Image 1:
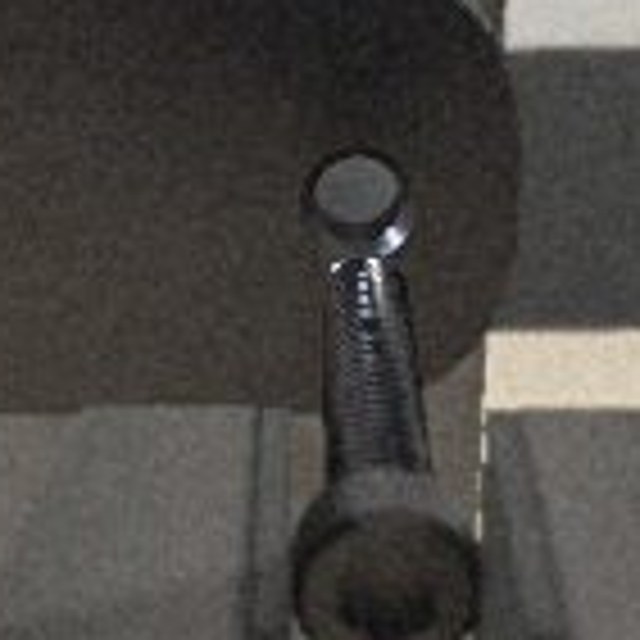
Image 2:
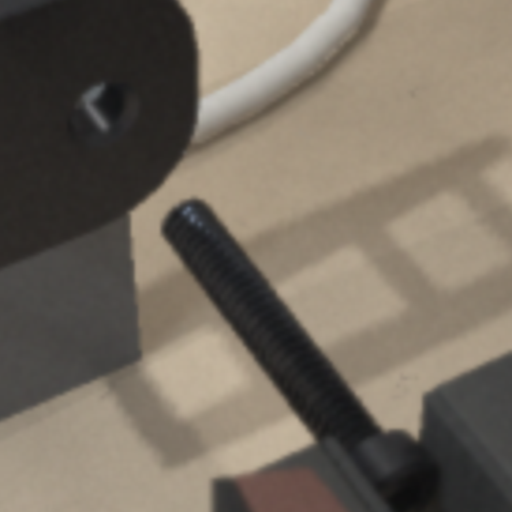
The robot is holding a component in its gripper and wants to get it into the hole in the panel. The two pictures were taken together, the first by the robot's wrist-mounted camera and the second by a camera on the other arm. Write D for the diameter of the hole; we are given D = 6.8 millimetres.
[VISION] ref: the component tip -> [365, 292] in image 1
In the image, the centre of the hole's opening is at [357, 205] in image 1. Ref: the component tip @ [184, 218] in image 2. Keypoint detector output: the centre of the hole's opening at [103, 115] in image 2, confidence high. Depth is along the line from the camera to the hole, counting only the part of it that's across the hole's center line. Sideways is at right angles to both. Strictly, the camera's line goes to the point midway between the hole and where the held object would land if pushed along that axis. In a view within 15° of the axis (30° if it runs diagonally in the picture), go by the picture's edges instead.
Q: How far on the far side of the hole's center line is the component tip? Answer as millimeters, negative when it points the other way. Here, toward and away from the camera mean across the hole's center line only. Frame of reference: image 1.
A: 0.0

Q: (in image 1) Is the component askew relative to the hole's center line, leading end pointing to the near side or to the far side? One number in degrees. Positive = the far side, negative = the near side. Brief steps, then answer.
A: Leading end at [365, 292]
30 mm back along its center line: [379, 493]
If it were straight, that would be at [379, 493]
The difference has a component of 0.0 px to the far side
At about 16.8 px/mm, that's 0.0 / 16.8 = 0.0 mm
Its tail end leans asin(0.0 / 30) = 0° that way
Answer: 0

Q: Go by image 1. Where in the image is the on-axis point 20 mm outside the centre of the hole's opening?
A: [363, 299]

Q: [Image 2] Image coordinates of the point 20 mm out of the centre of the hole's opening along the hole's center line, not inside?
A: [188, 226]

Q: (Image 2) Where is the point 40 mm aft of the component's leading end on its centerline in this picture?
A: [393, 493]

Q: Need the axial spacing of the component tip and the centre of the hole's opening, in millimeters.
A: 18.9 mm

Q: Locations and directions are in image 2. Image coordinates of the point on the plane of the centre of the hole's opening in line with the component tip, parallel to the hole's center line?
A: [104, 114]

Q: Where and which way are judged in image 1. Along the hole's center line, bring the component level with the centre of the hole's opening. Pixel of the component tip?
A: [359, 205]

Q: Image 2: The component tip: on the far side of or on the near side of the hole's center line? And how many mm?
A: 0.0 mm
